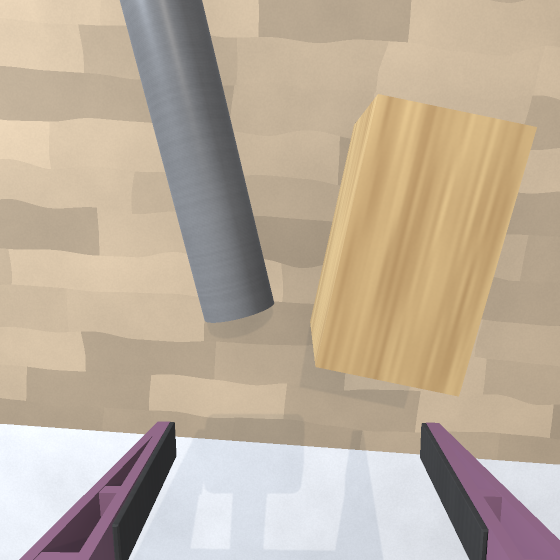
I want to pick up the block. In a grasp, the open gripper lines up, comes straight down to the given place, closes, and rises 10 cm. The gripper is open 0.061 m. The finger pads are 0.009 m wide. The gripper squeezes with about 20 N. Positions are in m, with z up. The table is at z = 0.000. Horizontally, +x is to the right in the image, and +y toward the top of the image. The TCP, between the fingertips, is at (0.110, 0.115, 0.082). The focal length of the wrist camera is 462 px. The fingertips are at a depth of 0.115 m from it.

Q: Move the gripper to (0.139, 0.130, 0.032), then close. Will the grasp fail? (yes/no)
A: no

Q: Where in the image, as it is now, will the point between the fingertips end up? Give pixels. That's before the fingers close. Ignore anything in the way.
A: (380, 327)
